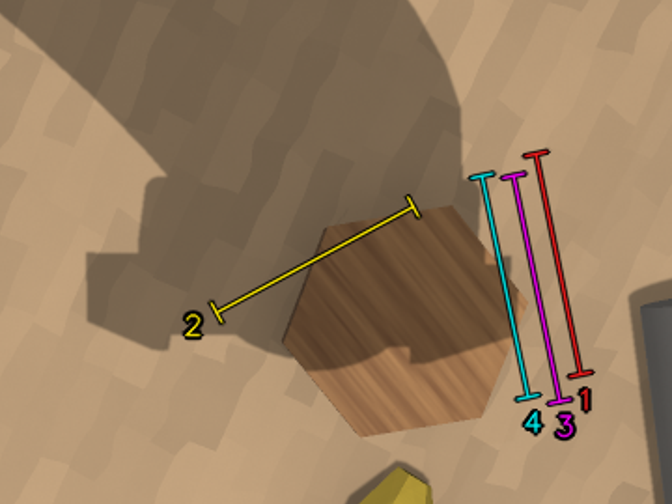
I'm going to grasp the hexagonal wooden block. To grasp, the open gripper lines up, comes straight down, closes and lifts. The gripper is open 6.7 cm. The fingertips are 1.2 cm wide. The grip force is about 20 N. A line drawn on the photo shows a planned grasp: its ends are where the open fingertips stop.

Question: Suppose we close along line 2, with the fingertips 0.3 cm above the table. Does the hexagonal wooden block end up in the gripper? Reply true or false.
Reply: false
